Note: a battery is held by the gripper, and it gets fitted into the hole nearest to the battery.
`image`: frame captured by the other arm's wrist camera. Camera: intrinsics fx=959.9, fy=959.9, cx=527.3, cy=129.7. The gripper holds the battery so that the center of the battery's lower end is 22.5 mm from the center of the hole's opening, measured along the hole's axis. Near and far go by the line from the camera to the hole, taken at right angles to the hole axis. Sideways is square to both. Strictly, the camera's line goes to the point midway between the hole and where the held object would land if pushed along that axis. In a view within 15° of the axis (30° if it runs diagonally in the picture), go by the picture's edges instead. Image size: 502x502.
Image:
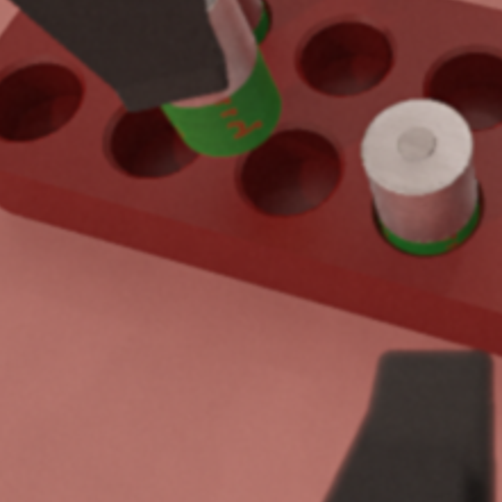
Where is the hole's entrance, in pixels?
(290, 167)
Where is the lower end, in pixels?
(230, 112)
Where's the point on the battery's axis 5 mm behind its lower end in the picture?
(224, 102)
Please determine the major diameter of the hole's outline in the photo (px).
102
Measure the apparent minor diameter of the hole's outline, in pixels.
84
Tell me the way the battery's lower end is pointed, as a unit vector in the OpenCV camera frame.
[0.03, 0.51, 0.86]
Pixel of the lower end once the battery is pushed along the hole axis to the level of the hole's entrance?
(252, 157)
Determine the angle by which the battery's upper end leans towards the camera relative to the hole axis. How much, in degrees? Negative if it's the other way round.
0
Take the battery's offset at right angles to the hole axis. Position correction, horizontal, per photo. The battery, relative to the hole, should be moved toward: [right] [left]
Right
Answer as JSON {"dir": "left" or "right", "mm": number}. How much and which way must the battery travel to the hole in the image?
{"dir": "right", "mm": 8}
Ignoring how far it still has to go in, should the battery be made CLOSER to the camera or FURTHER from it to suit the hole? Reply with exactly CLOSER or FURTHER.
CLOSER
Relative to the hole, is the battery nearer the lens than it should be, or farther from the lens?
Farther
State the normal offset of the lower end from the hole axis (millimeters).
11
